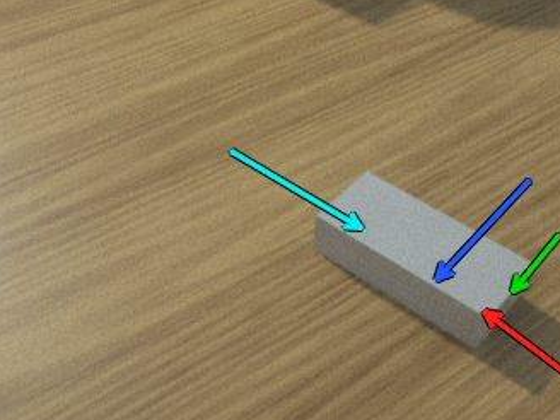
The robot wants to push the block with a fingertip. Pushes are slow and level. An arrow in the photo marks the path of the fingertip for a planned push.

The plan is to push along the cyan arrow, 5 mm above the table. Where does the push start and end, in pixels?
From [232, 151] to [360, 227]

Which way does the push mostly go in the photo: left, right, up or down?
right

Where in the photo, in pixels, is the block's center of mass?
[418, 255]

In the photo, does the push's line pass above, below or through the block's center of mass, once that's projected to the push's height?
Through it

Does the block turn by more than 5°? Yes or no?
No
